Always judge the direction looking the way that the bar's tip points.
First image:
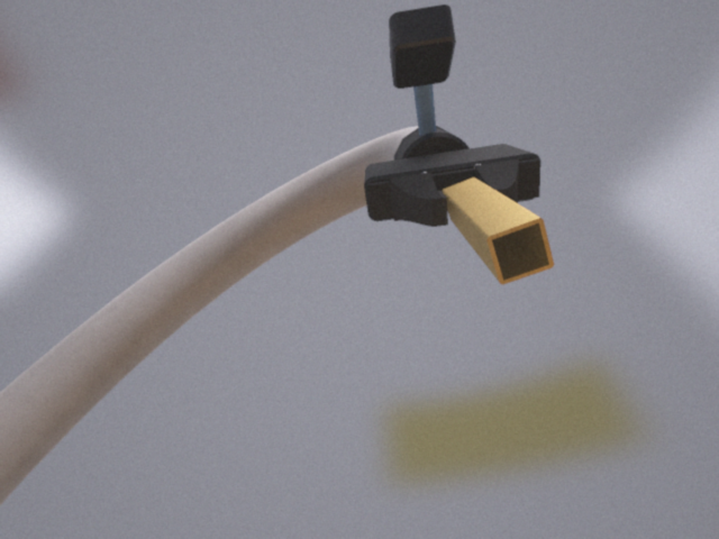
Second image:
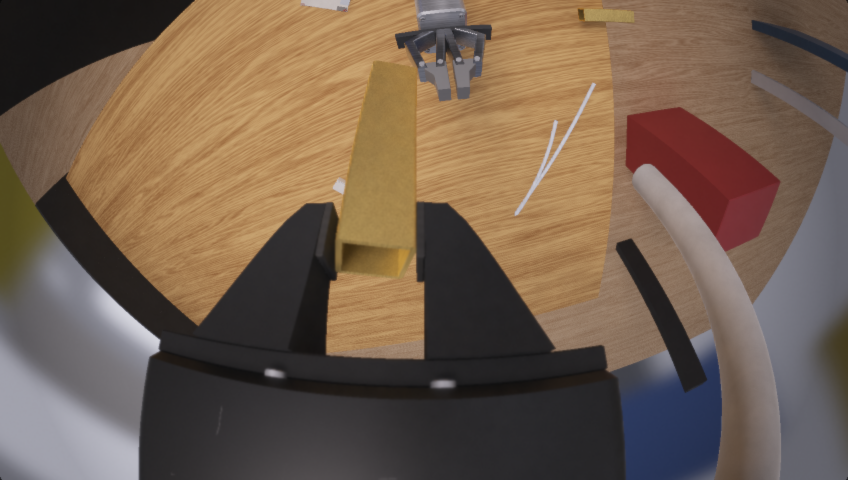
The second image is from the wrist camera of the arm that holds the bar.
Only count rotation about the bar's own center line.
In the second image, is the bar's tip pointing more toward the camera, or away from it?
away

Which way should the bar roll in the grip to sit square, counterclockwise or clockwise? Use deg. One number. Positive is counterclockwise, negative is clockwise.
+14
